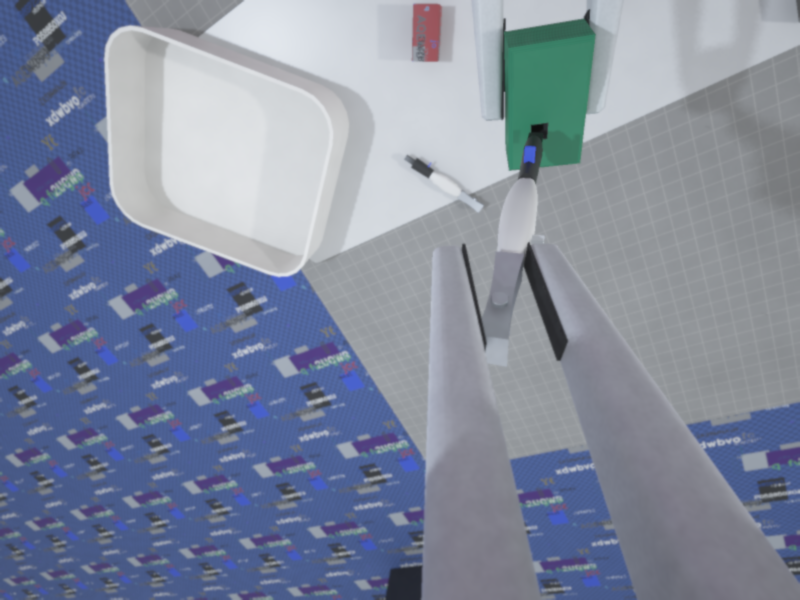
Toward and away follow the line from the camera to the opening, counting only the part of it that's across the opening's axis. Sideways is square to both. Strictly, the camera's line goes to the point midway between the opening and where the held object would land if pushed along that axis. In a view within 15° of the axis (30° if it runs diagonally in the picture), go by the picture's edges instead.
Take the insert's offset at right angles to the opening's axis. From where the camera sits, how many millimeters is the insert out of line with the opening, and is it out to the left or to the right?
1.3 mm, to the left
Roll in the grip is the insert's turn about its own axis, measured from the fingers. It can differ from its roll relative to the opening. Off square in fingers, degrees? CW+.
-7°
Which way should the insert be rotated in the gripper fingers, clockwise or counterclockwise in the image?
Clockwise
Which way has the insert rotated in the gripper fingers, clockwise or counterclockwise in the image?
Counterclockwise
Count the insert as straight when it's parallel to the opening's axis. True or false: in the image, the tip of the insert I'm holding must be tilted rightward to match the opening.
False
